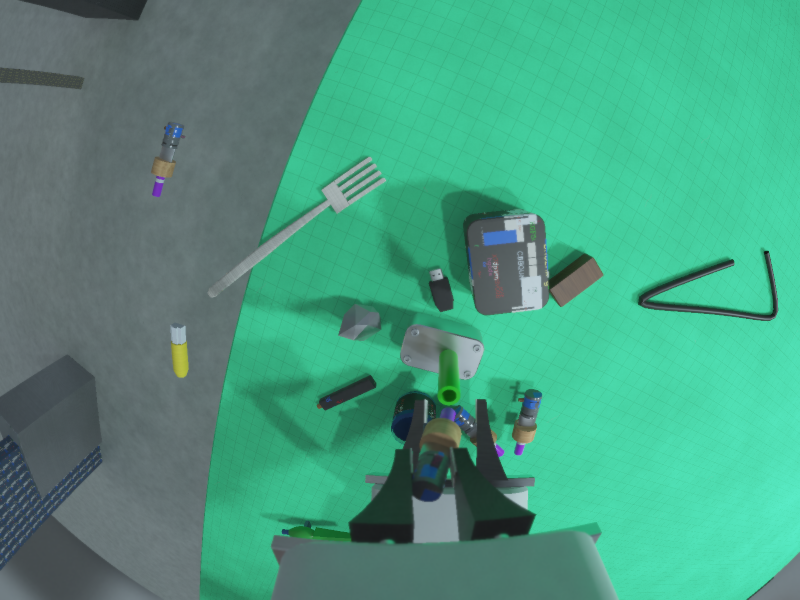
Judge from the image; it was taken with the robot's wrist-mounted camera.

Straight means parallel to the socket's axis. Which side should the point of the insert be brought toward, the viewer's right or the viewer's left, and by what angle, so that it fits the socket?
The viewer's left, 9°

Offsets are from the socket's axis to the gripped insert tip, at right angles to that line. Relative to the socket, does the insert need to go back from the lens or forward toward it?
Forward toward the lens, 2.1 mm.

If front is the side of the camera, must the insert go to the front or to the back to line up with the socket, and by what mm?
To the front, 2.1 mm.
